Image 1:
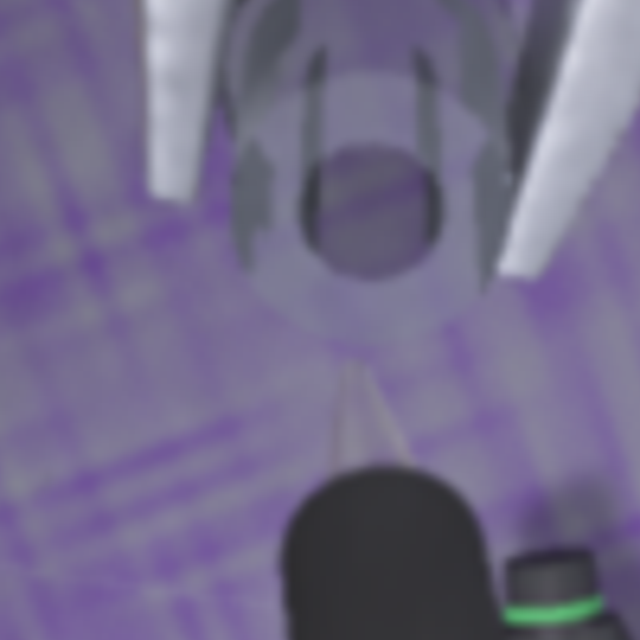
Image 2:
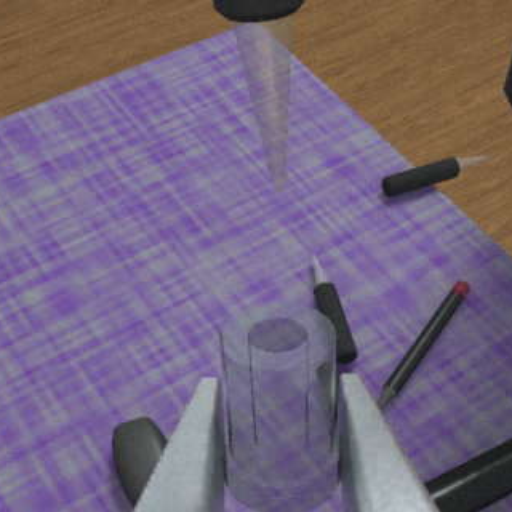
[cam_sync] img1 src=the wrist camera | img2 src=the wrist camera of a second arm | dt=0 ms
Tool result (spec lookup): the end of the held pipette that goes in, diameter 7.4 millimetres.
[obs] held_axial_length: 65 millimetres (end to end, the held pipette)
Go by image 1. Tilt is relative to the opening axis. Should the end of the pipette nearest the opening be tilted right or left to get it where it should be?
right
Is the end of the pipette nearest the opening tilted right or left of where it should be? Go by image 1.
left
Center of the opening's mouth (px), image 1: [371, 212]
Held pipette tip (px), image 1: [354, 369]
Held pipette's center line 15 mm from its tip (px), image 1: [372, 485]
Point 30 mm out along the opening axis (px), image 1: [371, 413]
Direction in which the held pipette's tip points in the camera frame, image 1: [-0.07, -0.58, 0.81]
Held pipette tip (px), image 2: [279, 189]
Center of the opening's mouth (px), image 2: [277, 334]
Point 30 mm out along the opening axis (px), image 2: [270, 148]
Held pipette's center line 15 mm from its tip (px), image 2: [267, 76]
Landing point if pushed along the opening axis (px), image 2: [283, 333]
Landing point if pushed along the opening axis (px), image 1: [355, 212]
